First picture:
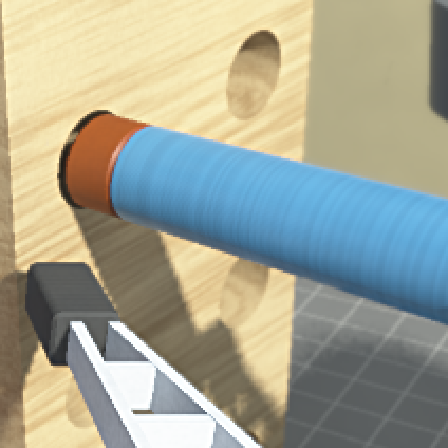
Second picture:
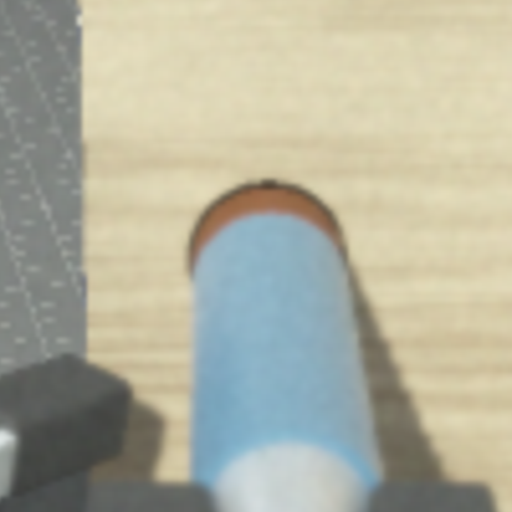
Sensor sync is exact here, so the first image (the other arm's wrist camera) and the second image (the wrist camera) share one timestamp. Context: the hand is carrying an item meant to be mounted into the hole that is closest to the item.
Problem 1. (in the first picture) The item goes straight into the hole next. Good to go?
Yes. It's lined up and straight, so push it straight in.
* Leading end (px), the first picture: (92, 159)
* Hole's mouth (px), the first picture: (91, 159)
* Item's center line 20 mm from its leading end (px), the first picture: (213, 194)
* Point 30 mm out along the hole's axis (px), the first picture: (281, 215)
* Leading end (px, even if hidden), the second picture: (267, 257)
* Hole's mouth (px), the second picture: (267, 257)
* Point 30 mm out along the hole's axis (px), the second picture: (276, 376)
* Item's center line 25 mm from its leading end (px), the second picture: (275, 352)
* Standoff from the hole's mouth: 0.2 mm
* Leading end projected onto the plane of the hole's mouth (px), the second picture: (267, 257)
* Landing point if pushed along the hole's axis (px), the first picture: (91, 159)
